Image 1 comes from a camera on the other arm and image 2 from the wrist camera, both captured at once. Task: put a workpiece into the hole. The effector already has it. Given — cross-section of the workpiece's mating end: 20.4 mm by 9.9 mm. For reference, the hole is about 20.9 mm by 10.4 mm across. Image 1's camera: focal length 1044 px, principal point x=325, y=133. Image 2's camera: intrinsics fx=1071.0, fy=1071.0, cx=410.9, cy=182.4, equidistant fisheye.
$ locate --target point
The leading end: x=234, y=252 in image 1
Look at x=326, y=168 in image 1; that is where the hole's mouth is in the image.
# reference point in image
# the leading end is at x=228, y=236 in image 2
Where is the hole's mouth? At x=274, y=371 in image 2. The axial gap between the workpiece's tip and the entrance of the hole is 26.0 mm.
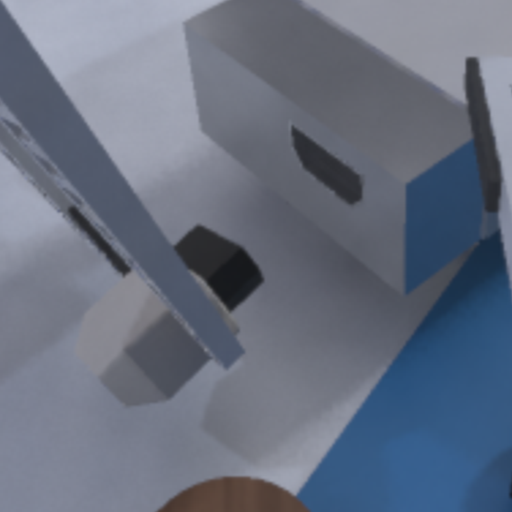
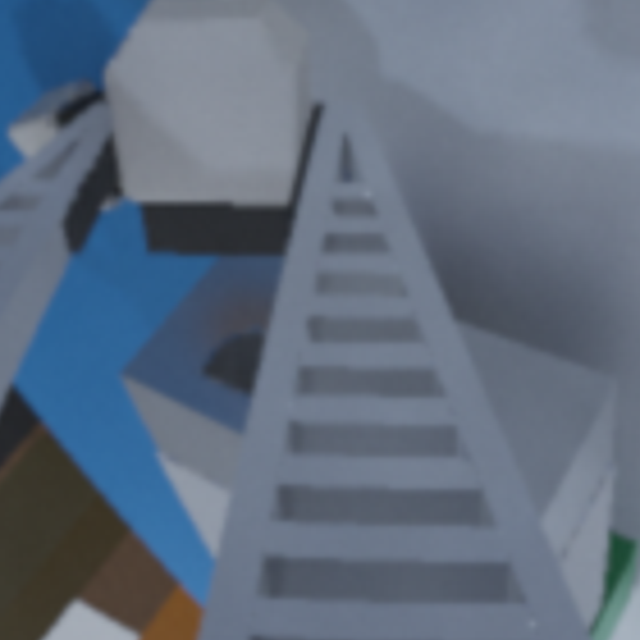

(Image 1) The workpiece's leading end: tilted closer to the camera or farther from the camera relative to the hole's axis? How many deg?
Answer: closer, 10°
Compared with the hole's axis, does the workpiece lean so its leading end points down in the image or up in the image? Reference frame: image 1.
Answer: up
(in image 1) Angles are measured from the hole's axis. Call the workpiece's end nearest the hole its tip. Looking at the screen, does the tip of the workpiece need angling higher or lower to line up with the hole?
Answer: Lower
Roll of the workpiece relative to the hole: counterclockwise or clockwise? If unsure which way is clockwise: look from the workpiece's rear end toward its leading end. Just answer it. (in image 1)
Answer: counterclockwise
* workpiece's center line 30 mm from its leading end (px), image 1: x=112, y=367
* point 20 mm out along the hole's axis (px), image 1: x=247, y=219
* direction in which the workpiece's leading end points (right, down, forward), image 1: [0.70, -0.65, 0.31]
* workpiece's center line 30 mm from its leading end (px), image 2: x=206, y=30
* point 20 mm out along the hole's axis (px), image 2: x=245, y=284
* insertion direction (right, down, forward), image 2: [0.11, 0.72, 0.68]
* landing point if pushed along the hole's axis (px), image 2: x=267, y=353
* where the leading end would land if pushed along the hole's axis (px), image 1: x=337, y=184
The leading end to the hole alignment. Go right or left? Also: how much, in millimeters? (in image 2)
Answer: 0 mm
